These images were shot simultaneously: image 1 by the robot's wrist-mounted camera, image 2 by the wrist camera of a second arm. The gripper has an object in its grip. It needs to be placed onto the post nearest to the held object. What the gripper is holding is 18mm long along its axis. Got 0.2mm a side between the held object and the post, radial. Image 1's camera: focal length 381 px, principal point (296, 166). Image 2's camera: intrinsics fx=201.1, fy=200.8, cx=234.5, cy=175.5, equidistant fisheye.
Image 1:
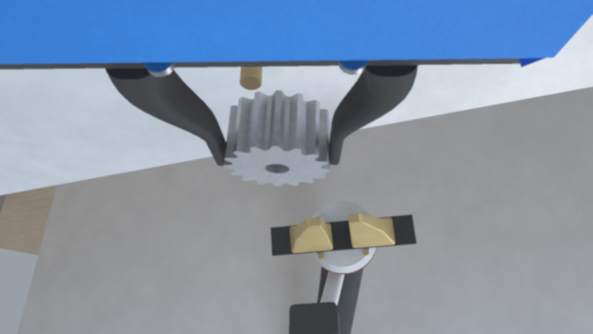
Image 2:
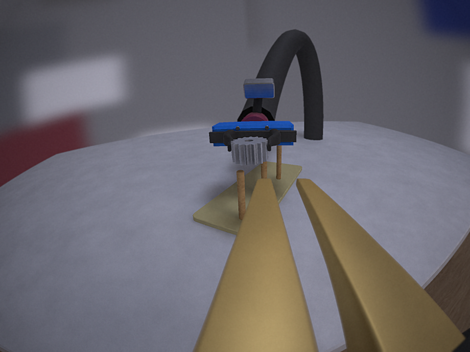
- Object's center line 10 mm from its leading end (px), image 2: (249, 149)
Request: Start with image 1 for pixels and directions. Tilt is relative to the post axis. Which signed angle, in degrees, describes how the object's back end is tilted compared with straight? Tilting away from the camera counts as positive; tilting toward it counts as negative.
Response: +2°
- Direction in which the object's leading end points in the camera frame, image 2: [0.09, 0.92, 0.39]
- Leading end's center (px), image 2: (250, 159)
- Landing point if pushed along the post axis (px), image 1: (280, 87)
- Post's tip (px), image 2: (240, 171)
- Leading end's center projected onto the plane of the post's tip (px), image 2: (250, 171)
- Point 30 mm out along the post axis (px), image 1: (245, 166)
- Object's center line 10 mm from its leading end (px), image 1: (278, 145)
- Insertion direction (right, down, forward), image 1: [0.00, -0.92, 0.40]
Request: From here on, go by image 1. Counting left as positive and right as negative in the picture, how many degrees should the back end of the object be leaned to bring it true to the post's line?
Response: -2°
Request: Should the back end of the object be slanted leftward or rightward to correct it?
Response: It should be slanted rightward.
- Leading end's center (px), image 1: (279, 118)
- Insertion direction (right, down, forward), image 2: [0.05, 0.93, 0.37]
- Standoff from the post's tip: 12.1 mm
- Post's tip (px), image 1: (250, 85)
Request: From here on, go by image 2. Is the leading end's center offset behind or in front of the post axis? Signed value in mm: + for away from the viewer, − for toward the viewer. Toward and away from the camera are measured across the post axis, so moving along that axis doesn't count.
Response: -2.9
